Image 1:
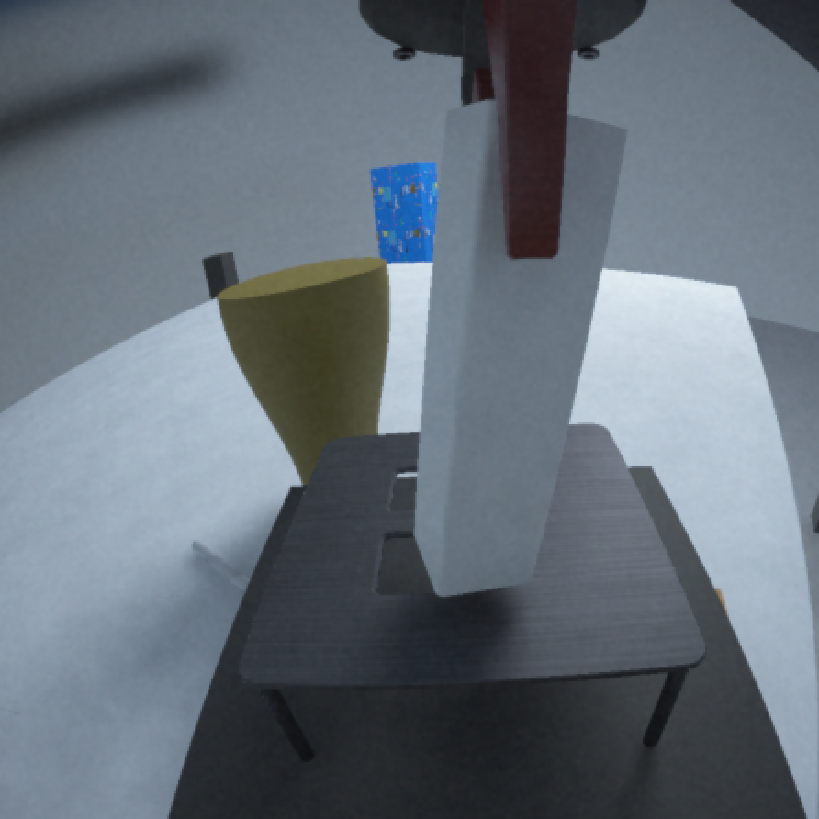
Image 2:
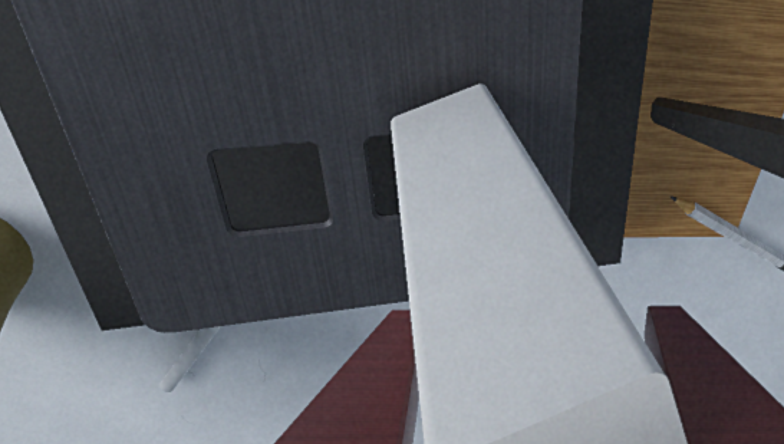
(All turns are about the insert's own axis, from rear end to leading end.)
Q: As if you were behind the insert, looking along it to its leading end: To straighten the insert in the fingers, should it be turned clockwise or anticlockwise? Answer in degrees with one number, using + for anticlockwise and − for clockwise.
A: -18
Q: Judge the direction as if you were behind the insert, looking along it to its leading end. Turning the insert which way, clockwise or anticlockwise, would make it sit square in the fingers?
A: Clockwise
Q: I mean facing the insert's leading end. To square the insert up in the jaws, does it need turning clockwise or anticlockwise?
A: Anticlockwise
